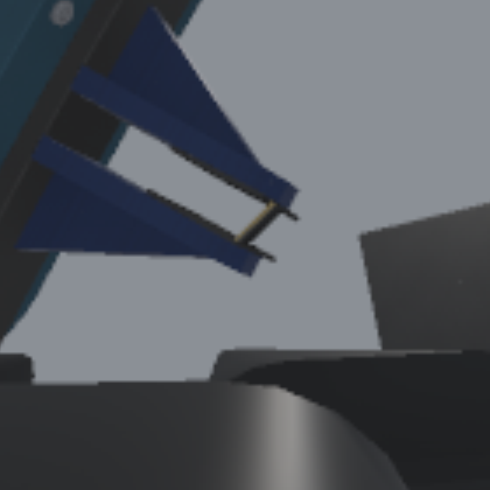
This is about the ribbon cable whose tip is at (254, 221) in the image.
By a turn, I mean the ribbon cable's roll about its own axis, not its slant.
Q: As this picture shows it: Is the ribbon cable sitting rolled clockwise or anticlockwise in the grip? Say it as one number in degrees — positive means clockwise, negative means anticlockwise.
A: 16.6

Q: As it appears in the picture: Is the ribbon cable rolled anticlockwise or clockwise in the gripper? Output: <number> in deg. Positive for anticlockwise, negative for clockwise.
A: -16.6
